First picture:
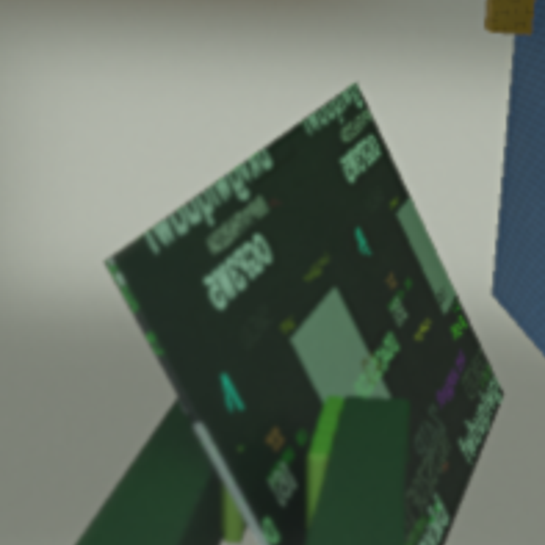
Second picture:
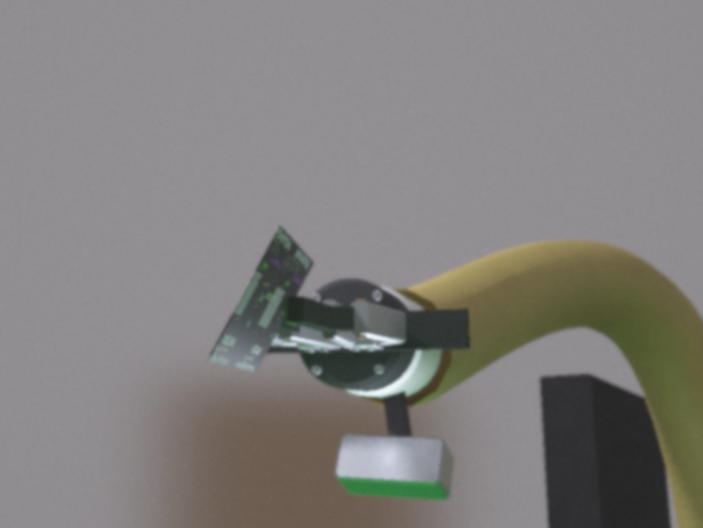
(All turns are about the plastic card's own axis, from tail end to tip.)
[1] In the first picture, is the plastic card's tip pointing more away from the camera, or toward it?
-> away
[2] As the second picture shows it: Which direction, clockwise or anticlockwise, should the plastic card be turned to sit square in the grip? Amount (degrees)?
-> 28° anticlockwise
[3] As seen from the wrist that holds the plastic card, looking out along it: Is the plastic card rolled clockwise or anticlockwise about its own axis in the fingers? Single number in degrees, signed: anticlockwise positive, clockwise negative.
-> 28
